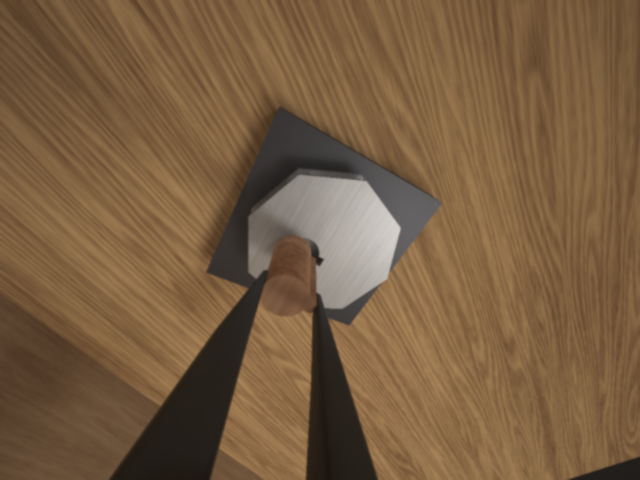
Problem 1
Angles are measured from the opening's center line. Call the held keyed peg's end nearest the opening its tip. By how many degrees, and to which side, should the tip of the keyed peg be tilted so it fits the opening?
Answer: 4° to the left

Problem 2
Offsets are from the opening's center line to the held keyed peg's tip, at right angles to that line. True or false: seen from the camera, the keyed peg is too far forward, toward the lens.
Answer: True

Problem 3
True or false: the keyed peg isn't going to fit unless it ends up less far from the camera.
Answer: False

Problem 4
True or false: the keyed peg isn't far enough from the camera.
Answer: True

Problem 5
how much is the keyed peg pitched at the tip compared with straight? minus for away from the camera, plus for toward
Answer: -4°

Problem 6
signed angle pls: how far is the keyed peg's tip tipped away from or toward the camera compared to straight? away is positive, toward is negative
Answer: +4°

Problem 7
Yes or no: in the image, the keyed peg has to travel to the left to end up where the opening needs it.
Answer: No
